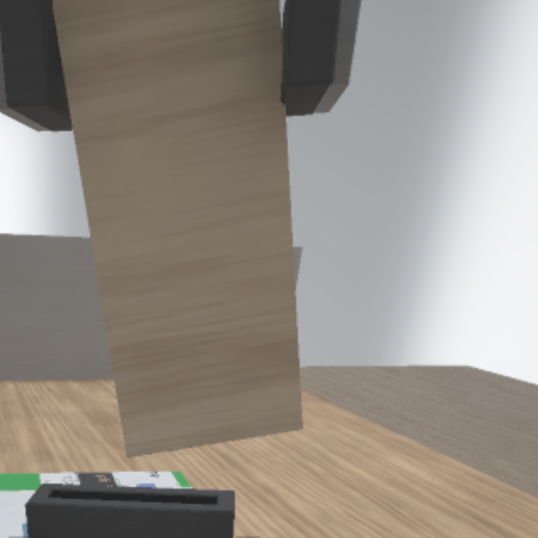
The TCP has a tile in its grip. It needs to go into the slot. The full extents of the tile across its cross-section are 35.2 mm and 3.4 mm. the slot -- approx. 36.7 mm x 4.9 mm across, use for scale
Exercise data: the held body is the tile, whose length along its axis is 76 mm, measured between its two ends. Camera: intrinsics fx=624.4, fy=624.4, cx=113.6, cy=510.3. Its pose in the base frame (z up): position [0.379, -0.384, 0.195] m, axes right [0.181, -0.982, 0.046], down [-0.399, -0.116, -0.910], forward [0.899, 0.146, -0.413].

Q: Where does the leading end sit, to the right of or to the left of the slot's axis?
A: right
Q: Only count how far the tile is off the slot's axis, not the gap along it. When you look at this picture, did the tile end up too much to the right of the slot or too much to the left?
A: right
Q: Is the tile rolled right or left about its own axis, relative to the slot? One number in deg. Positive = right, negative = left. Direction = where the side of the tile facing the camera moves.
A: 11.3
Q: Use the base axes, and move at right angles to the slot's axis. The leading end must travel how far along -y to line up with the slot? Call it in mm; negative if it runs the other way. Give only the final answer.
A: -17
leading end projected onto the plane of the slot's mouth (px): [210, 501]
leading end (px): [213, 441]
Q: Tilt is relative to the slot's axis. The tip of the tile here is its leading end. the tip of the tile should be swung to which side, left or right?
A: left
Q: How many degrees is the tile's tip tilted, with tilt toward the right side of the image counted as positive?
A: 7.8°
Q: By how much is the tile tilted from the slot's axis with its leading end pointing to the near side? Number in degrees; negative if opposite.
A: 0.8
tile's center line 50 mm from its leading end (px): [182, 164]
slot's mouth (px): [131, 496]
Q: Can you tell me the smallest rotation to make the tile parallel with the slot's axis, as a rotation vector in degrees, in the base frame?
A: [8, 0, 0]
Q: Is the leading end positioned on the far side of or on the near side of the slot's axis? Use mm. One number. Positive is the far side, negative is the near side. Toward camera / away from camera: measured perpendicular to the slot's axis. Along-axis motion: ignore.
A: -3
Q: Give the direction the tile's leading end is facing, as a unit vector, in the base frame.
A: [-0.01, -0.21, -0.98]
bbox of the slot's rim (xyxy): [46, 488, 217, 504]
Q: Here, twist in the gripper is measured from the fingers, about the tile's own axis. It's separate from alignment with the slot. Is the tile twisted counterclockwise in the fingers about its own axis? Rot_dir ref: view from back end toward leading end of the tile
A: yes
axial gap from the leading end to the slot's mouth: 13 mm
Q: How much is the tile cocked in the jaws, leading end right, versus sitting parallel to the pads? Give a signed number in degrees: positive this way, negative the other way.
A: 7.8
